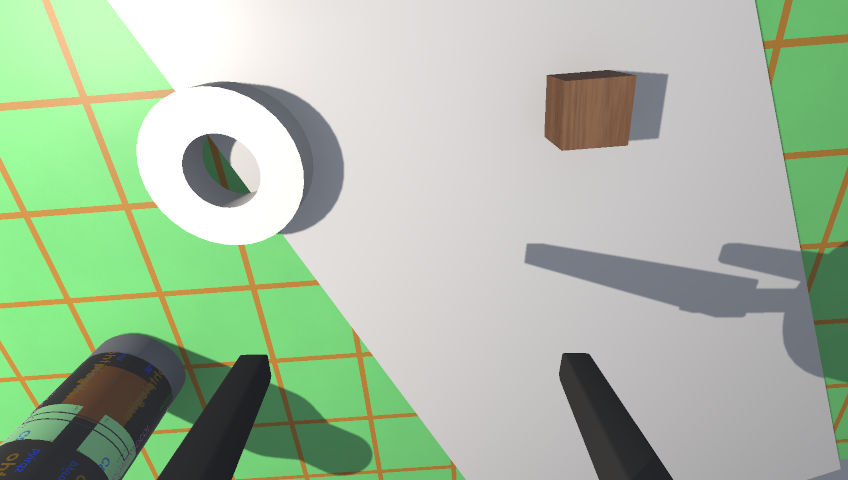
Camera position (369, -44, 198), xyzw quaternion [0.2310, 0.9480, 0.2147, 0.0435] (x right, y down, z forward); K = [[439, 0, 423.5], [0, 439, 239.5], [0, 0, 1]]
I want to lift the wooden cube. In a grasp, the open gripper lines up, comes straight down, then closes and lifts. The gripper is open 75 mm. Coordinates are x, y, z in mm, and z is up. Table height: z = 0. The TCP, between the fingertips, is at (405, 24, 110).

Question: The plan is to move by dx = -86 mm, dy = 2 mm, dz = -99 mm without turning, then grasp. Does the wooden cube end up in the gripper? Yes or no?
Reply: Yes

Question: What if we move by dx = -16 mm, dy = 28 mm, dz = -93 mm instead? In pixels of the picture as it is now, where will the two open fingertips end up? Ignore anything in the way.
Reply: (394, 256) and (554, 256)

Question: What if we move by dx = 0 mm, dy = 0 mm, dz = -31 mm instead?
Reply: (298, 299) and (531, 298)

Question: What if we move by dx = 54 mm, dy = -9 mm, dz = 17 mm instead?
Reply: (35, 474) and (353, 471)

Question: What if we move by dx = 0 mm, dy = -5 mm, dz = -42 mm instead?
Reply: (297, 269) and (518, 269)

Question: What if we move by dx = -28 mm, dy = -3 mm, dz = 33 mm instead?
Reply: (334, 421) and (758, 418)

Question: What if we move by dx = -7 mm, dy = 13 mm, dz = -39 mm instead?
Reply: (343, 305) and (559, 304)

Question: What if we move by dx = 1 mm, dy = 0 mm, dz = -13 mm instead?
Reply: (281, 335) and (545, 334)

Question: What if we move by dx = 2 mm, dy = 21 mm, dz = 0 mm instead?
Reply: (308, 419) and (579, 417)
